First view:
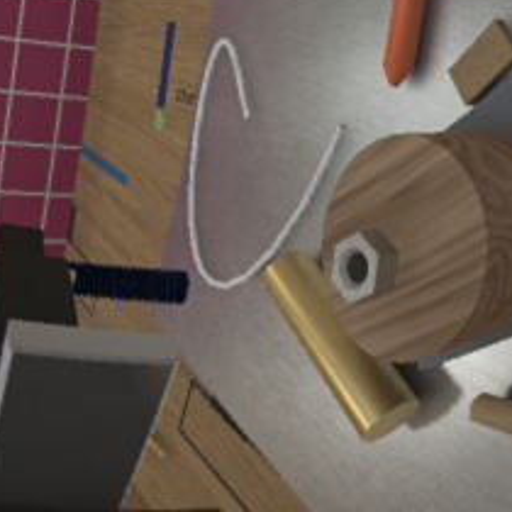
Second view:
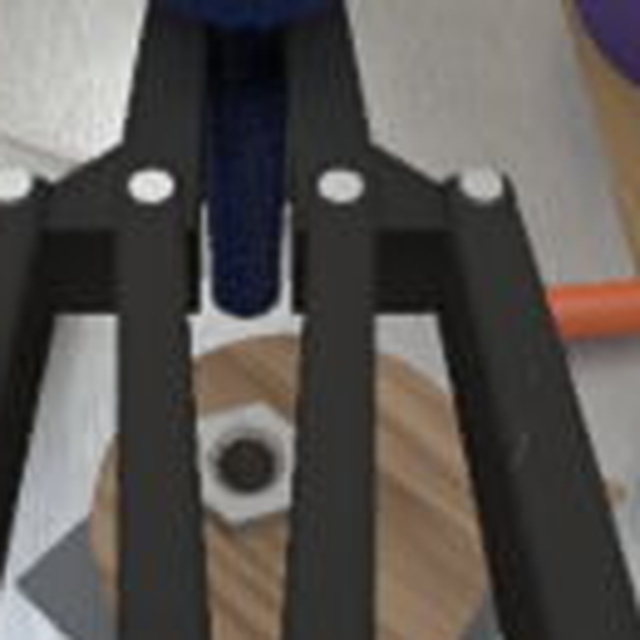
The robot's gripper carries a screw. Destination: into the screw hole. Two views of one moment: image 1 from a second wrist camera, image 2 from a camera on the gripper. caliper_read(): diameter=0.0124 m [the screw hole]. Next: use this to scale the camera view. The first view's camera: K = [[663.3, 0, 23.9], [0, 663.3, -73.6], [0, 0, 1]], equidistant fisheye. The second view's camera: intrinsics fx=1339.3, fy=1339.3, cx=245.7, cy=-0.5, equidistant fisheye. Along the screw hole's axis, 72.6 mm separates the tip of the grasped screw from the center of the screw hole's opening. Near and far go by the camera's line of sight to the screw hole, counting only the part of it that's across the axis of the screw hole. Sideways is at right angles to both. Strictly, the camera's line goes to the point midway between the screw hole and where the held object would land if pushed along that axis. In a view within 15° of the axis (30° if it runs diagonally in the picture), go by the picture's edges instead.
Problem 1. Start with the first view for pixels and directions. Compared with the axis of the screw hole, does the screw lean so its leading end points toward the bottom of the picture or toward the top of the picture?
Down
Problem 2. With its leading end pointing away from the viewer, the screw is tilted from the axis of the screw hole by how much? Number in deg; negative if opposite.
-10
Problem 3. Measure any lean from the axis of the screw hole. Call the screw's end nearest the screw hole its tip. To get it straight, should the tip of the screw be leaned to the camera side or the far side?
Lean it 10° to the far side.
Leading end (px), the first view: (184, 287)
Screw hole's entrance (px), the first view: (353, 268)
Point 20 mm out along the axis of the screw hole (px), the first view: (312, 274)
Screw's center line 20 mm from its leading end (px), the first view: (123, 283)
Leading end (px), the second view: (245, 293)
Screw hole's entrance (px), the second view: (246, 461)
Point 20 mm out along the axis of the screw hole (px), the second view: (246, 423)
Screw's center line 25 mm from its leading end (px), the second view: (245, 181)
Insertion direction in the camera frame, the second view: [0.00, 0.66, 0.75]
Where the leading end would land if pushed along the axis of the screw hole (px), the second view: (247, 461)
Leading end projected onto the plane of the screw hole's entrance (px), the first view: (353, 268)
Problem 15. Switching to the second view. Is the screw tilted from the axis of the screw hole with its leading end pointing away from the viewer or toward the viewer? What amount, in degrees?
12 deg toward
